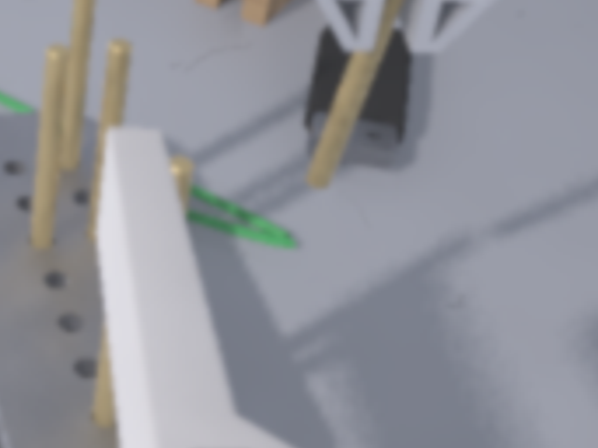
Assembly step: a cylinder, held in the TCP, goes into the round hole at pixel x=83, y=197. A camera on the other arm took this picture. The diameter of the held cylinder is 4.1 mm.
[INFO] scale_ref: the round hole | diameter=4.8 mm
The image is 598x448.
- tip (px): (317, 182)
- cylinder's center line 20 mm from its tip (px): (349, 99)
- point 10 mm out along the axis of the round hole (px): (87, 156)
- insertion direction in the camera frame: [-0.03, 0.79, 0.61]
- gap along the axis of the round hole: 25 mm
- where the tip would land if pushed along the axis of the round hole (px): (292, 289)
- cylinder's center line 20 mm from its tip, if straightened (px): (338, 86)

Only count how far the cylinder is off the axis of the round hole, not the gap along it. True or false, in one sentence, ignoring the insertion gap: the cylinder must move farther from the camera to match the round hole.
True, it must move farther from the camera.

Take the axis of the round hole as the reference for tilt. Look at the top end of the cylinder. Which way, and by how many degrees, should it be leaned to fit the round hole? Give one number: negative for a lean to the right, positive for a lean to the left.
+5°

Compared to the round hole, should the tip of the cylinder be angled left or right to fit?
Right.

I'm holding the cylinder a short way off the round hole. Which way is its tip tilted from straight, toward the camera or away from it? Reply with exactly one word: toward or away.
away

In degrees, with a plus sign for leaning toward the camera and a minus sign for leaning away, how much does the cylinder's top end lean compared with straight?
+8°
